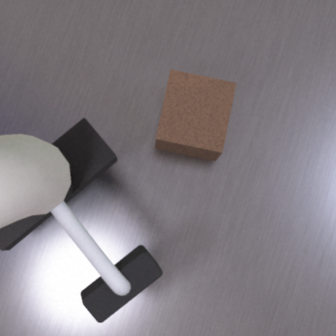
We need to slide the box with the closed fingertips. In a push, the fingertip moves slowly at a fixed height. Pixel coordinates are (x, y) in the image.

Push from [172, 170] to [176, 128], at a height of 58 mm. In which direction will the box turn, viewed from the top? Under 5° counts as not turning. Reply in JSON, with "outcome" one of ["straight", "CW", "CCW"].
{"outcome": "CW"}
